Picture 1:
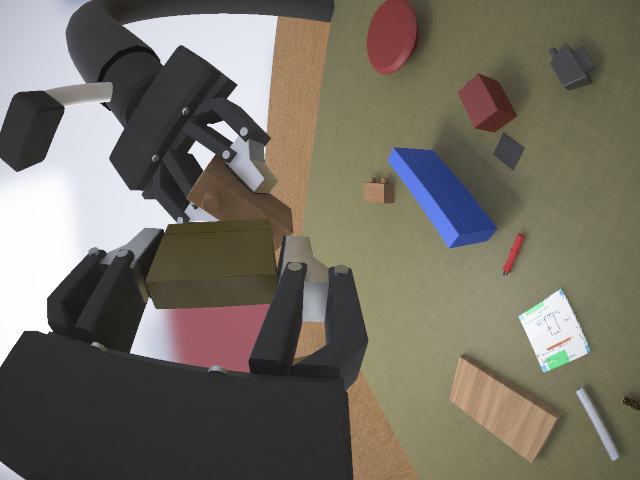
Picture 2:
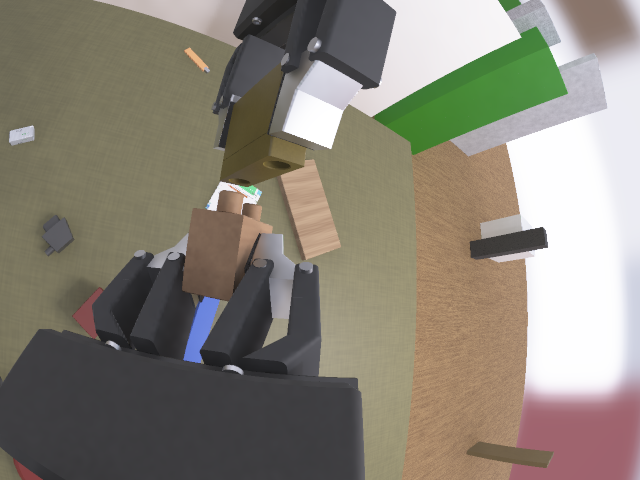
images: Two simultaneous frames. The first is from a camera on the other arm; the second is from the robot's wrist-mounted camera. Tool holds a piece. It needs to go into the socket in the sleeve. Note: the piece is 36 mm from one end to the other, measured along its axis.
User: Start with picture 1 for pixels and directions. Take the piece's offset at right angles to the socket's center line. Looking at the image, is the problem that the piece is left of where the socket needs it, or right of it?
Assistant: It's right of it.

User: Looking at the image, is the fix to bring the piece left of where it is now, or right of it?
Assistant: The fix is to bring it left.

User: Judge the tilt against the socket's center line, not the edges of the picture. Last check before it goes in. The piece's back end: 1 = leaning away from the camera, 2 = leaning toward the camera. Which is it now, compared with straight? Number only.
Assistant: 2

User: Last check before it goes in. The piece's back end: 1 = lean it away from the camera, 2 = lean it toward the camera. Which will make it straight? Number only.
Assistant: 1

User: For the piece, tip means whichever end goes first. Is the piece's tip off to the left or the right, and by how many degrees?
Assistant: The left, 5°

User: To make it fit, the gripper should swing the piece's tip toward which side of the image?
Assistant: Right

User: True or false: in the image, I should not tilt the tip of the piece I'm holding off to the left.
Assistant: True
